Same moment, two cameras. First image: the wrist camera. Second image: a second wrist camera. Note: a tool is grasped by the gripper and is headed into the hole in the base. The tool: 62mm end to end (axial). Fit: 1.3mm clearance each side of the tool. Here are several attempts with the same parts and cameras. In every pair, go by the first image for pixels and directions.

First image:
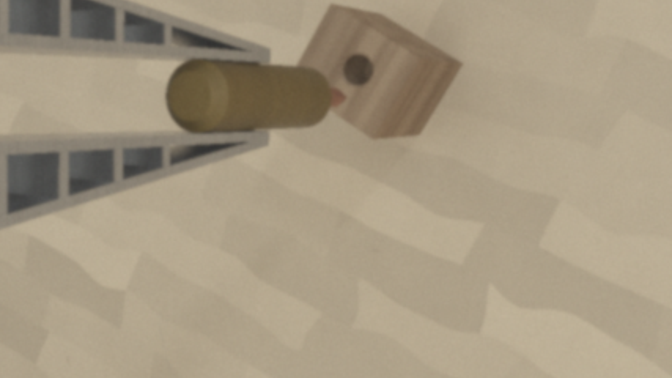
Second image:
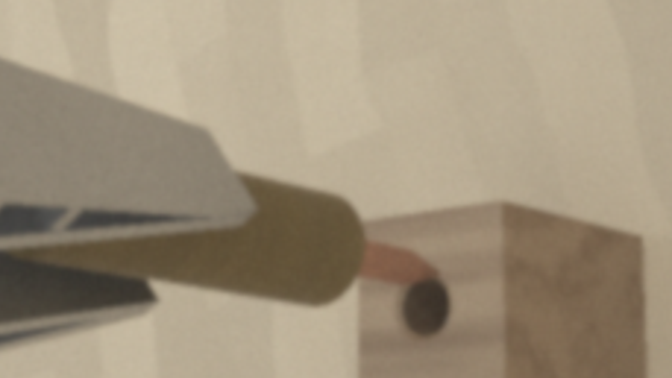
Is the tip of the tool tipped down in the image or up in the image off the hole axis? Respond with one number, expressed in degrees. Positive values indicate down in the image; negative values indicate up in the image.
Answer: 0.0
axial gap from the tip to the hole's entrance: 5 mm

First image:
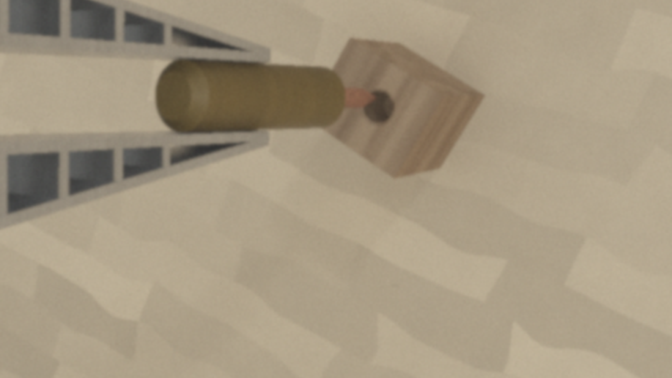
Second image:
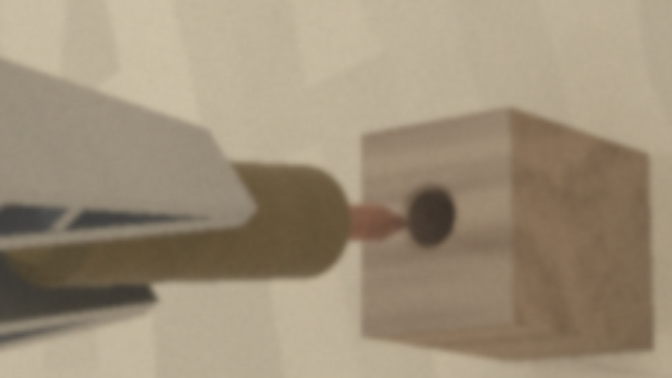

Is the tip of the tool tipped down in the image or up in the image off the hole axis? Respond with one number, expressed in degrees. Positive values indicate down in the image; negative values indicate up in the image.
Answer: 1.2
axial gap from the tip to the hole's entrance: 2 mm

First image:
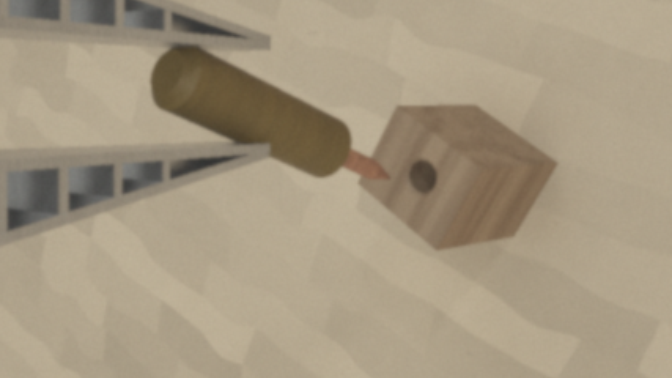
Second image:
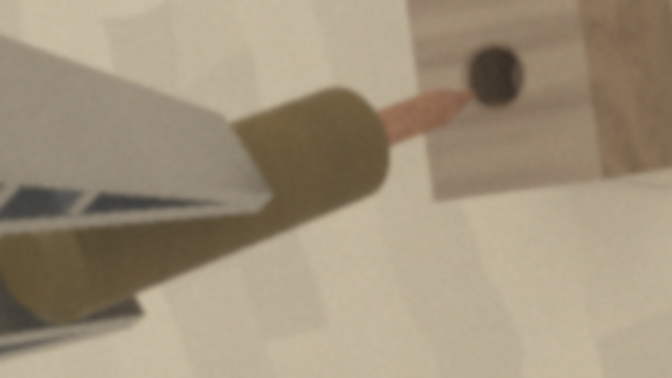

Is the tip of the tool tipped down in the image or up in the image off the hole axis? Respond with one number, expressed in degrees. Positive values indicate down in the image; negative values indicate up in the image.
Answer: 19.2
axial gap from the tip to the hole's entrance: 8 mm

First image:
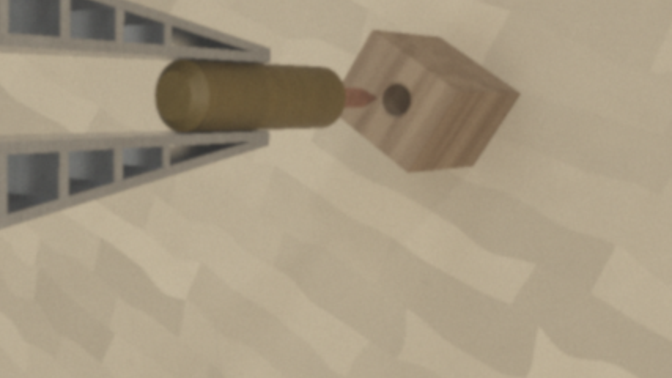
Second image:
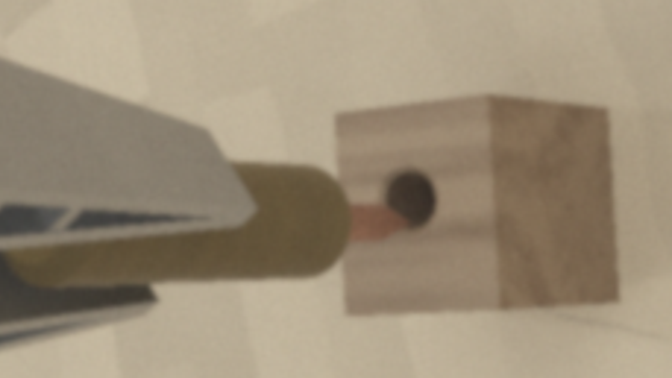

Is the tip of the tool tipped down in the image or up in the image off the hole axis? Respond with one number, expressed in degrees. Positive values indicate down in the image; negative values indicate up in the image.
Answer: 0.0
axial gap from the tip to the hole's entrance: 3 mm

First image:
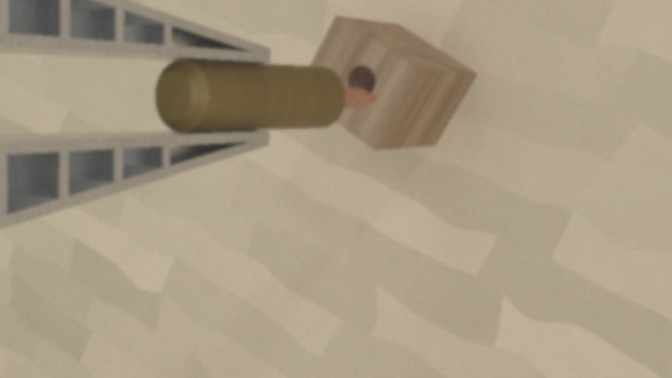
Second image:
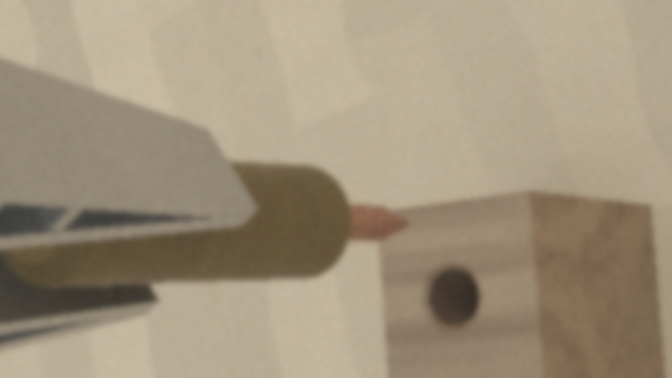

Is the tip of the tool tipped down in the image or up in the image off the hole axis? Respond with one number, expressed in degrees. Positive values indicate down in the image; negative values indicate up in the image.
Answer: 0.1
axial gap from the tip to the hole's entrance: 7 mm
